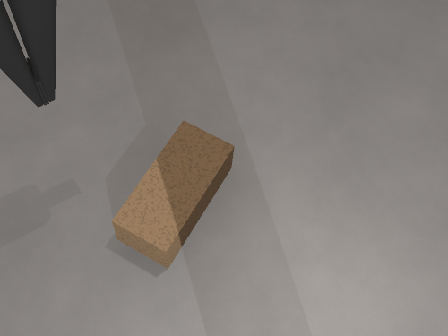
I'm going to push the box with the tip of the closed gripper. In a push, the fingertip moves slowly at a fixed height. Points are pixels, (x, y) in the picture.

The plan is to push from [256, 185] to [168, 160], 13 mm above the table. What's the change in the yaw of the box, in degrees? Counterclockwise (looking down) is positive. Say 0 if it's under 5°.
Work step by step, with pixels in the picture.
In the picture, it goes mostly left.
The center of mass is at [175, 192].
The push's line passes above the center of mass.
Pushing left, above the center of mass, turns it counterclockwise.
Answer: 50
